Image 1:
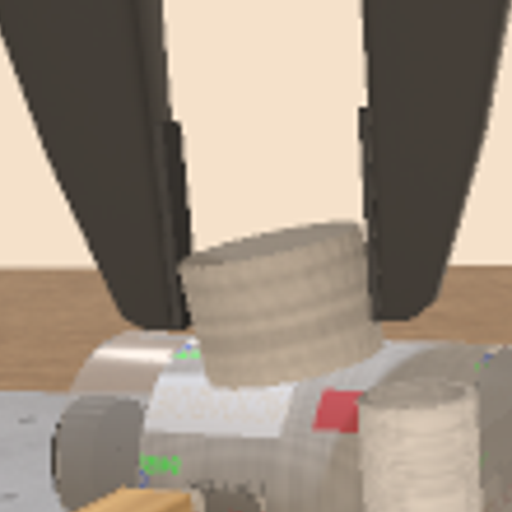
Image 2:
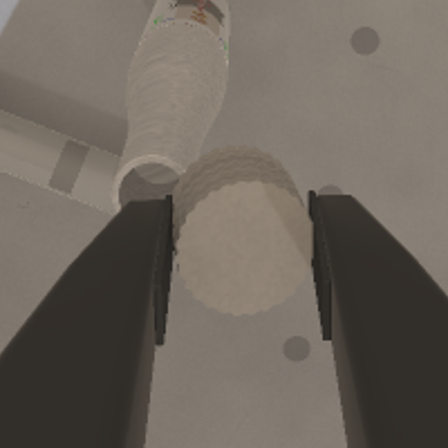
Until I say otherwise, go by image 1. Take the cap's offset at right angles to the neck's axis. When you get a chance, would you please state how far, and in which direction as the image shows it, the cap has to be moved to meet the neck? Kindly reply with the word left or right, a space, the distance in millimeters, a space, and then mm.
right 11.2 mm
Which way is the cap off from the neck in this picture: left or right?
left
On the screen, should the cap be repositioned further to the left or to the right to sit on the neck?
It should be repositioned further to the right.
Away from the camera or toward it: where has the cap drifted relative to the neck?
Away from it
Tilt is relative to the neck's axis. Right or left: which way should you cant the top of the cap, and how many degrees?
Right, 8 degrees
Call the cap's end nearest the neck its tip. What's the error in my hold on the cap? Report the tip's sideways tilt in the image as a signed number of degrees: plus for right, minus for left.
8°
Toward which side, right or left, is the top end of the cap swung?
left
